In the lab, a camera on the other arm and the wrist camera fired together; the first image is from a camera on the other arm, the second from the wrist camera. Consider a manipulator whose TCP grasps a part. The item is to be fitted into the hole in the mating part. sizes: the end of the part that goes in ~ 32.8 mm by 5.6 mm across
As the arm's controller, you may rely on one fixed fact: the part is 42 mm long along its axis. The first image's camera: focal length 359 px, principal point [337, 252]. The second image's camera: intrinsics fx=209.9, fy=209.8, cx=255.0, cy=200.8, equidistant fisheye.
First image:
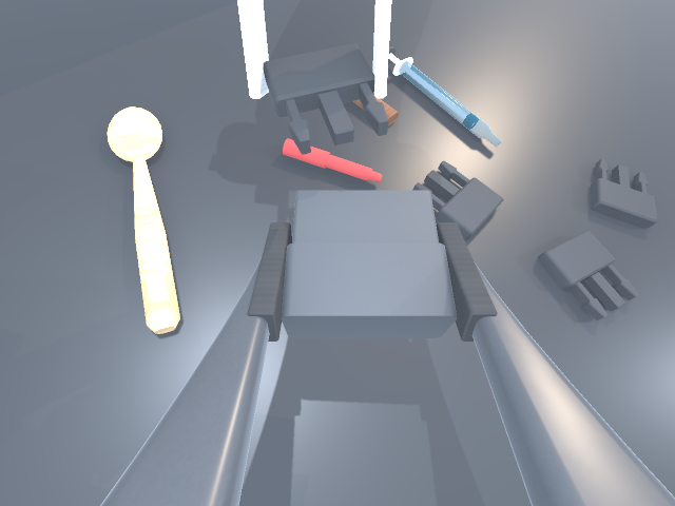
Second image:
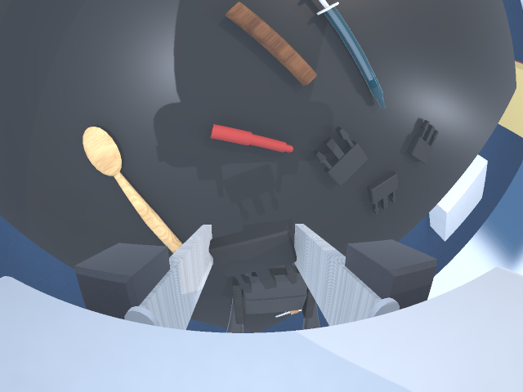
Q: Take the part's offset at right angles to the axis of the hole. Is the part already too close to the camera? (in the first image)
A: Yes
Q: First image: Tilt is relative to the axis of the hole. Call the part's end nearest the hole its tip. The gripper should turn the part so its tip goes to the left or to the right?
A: So the tip goes to the left.
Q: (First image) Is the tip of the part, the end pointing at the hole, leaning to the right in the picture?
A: Yes
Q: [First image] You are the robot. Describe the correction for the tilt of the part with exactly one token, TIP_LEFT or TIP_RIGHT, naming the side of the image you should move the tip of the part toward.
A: TIP_LEFT
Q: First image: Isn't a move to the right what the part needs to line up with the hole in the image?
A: Yes
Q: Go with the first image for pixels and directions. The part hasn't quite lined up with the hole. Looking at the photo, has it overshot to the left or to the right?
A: It has overshot to the left.
